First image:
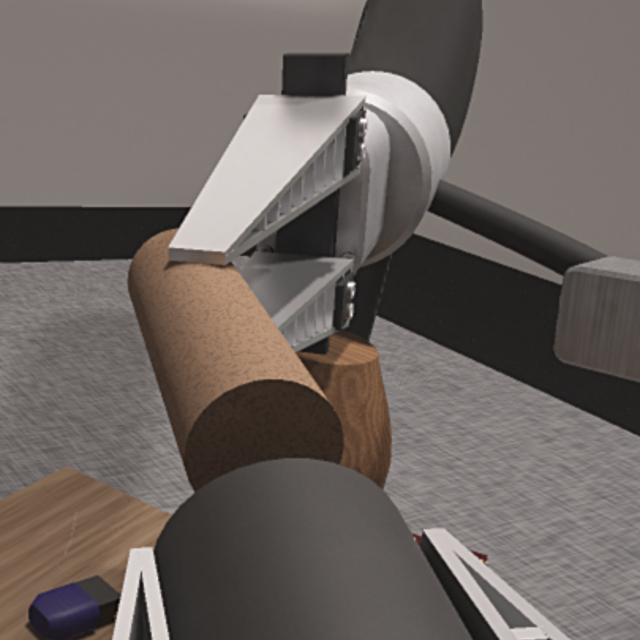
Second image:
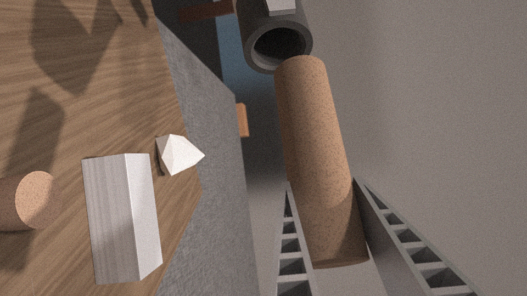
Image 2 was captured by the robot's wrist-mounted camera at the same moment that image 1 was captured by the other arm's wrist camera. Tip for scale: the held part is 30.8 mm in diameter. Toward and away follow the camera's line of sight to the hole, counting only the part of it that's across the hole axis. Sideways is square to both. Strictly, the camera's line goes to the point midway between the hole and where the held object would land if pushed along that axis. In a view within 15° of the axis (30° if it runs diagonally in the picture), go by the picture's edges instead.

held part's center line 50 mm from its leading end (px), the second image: (312, 147)
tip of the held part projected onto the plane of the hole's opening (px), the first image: (293, 527)
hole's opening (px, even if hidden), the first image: (278, 567)
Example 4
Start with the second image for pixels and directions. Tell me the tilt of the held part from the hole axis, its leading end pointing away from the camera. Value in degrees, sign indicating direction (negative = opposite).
0
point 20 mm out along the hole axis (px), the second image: (284, 73)
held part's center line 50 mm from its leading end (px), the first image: (215, 353)
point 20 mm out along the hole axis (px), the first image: (255, 500)
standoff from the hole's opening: 23.7 mm
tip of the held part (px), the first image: (264, 452)
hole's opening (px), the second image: (278, 50)
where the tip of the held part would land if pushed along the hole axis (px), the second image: (291, 46)
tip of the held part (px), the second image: (299, 74)
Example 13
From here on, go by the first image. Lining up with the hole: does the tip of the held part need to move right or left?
left
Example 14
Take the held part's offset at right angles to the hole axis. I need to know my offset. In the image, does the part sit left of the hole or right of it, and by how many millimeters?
Right of it, 4.7 mm
